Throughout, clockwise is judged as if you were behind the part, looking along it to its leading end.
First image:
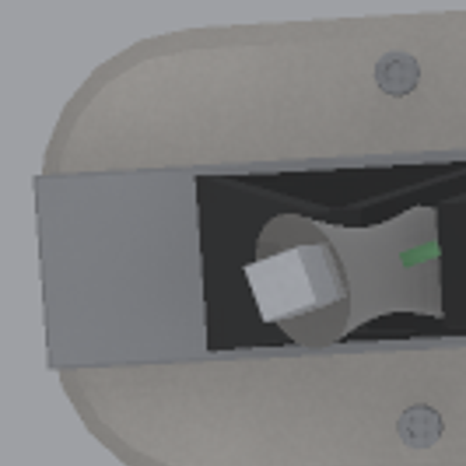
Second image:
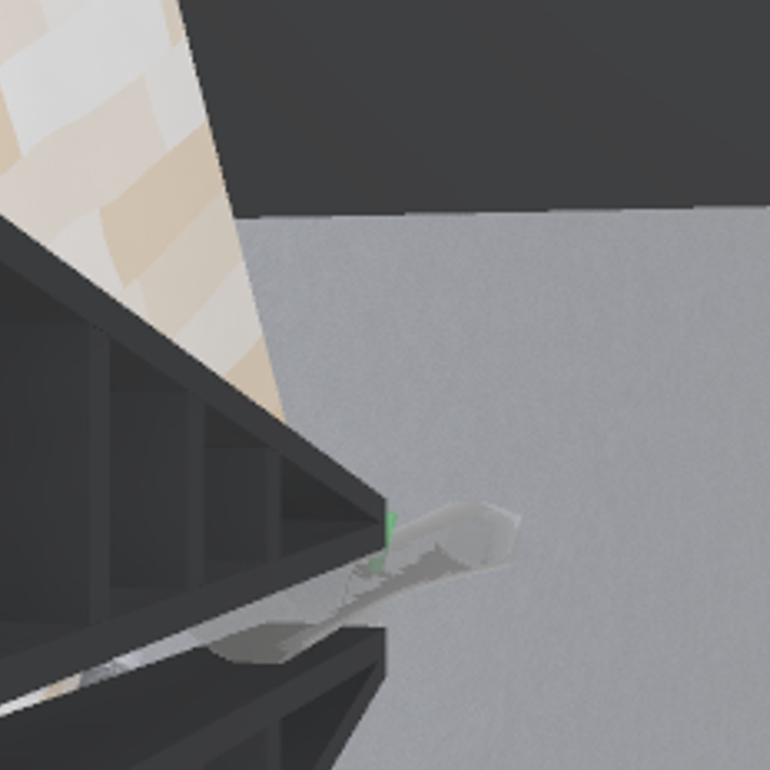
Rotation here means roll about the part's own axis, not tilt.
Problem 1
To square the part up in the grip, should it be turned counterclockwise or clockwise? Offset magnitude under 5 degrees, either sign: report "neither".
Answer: Counterclockwise

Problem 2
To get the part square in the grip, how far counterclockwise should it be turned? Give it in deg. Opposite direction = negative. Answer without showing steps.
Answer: 17
